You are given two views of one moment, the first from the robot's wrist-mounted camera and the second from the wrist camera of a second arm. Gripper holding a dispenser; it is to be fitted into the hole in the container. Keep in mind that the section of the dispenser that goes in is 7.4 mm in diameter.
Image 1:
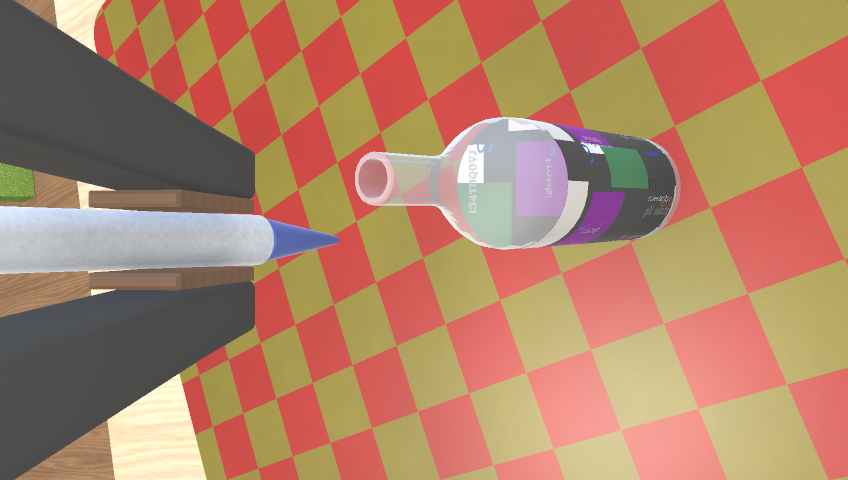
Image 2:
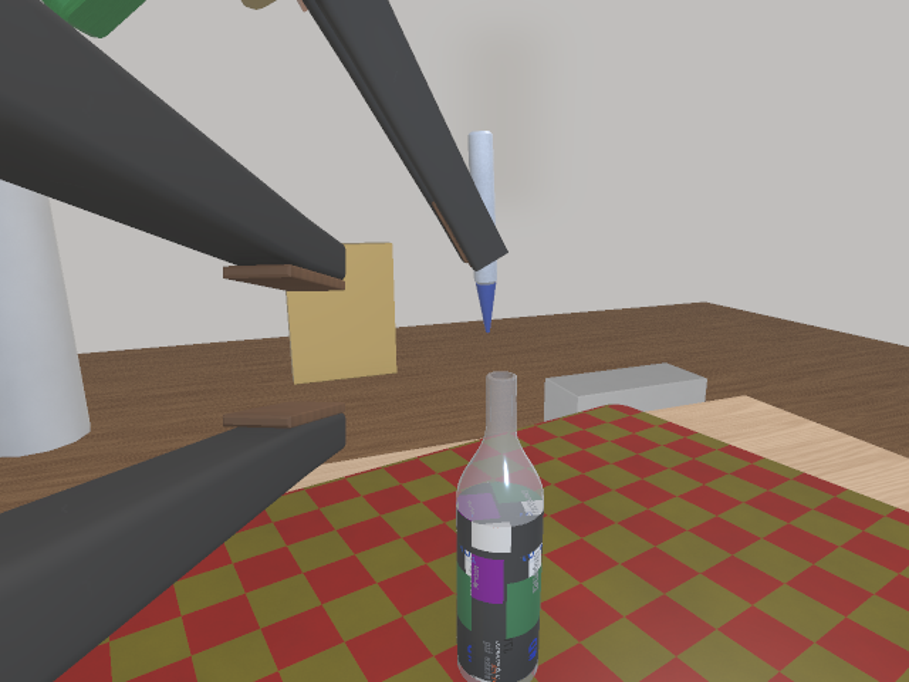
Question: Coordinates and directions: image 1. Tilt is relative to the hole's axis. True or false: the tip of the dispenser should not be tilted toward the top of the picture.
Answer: False
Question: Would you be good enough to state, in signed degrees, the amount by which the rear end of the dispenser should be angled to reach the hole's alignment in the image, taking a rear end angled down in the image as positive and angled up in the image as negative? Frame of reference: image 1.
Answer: +2°
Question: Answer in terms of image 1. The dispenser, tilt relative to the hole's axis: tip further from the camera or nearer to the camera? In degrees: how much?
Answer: 3° further
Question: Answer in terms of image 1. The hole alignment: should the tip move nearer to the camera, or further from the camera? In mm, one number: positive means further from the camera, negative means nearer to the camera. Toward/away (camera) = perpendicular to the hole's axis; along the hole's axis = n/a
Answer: 2.8
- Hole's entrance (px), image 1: (372, 178)
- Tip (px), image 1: (335, 239)
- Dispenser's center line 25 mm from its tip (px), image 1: (229, 239)
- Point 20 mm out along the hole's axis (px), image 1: (296, 175)
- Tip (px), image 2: (487, 332)
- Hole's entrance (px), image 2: (501, 375)
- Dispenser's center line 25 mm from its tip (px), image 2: (485, 264)
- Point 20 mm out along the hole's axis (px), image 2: (502, 320)
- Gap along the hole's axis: 13.1 mm
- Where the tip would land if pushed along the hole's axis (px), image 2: (487, 366)
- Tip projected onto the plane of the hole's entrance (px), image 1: (383, 237)
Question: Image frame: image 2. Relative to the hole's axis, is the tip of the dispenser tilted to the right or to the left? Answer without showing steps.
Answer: Right
